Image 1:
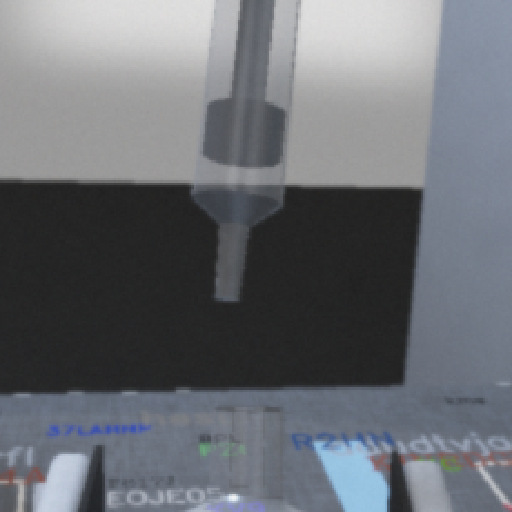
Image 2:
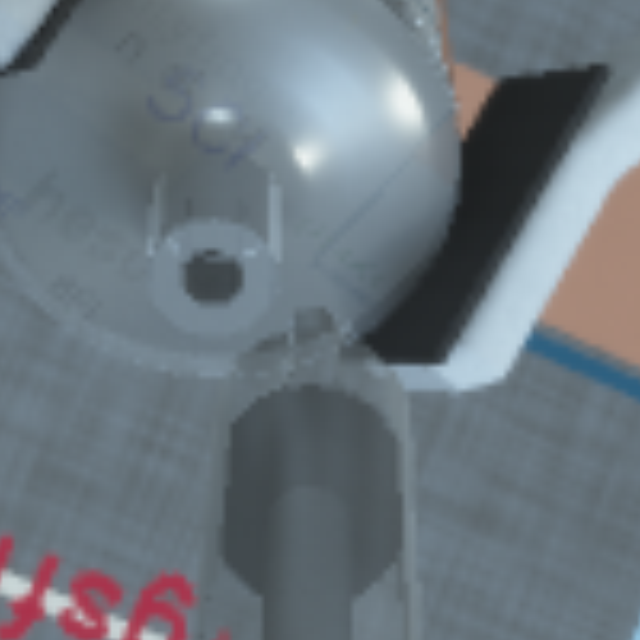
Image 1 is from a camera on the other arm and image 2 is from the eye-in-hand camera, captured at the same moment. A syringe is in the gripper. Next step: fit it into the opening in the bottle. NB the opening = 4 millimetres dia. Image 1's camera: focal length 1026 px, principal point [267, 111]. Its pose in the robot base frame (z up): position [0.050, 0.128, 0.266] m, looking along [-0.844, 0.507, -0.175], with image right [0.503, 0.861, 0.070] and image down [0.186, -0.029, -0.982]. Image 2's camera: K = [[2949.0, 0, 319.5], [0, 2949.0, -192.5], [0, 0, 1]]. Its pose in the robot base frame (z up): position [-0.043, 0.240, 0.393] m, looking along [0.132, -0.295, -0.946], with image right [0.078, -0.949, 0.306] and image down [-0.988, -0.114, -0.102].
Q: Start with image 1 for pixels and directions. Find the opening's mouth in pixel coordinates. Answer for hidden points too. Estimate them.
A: [248, 409]

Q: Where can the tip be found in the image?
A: [227, 299]

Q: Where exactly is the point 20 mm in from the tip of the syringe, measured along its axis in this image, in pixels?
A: [243, 137]

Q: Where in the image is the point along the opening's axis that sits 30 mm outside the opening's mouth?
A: [253, 171]

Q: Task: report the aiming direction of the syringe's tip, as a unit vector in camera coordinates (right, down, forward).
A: [-0.09, 0.95, -0.31]

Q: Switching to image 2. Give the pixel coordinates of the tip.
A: [314, 327]

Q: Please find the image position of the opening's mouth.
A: [212, 278]

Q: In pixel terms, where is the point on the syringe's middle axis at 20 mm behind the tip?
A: [310, 490]

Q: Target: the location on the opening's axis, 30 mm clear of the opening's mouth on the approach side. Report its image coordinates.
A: [198, 553]

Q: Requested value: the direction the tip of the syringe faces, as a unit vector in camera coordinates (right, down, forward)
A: [0.01, -0.26, 0.96]

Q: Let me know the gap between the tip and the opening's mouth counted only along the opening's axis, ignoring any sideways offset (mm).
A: 11.9

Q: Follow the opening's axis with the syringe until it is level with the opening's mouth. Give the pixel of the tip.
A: [312, 230]

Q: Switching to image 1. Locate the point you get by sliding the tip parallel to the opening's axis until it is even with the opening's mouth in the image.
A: [223, 403]

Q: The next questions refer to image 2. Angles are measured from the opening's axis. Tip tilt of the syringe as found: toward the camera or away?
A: As found, the tip is tilted 5° away from the camera.

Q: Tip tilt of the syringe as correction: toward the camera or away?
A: As correction, the tip should be tilted 5° toward the camera.

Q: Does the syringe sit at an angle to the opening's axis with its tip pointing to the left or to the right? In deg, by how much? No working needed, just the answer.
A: 1° right
